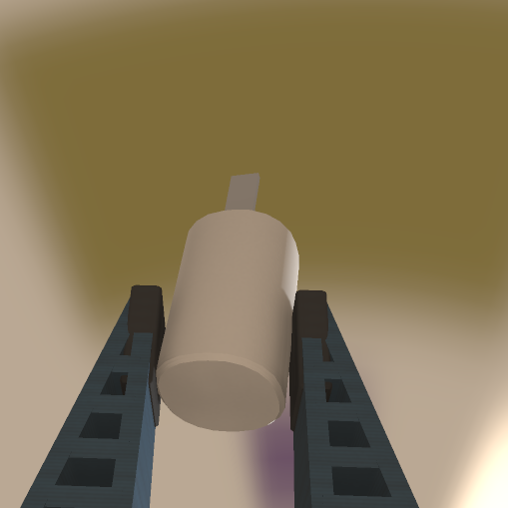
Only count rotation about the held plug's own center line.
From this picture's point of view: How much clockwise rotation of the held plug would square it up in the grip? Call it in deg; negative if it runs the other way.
15

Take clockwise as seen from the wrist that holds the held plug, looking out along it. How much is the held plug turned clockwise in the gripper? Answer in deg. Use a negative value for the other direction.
-15

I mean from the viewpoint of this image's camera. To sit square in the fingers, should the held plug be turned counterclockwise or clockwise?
Clockwise
